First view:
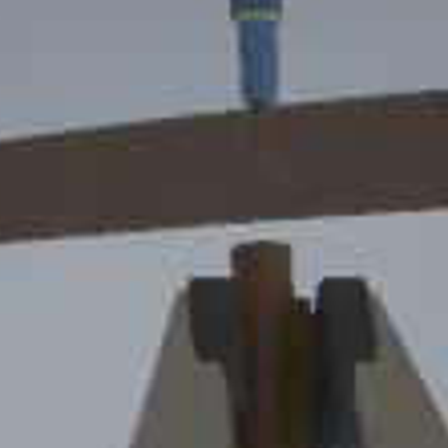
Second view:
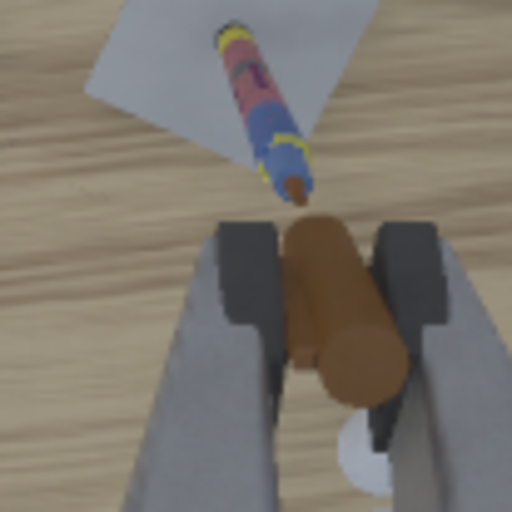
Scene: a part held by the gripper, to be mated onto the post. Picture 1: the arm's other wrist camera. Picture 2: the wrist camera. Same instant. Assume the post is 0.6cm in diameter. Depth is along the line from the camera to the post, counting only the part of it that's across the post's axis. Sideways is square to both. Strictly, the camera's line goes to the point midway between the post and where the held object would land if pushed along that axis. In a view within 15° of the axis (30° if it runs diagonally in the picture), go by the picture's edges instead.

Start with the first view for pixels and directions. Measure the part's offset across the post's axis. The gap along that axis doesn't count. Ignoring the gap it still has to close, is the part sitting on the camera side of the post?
Yes
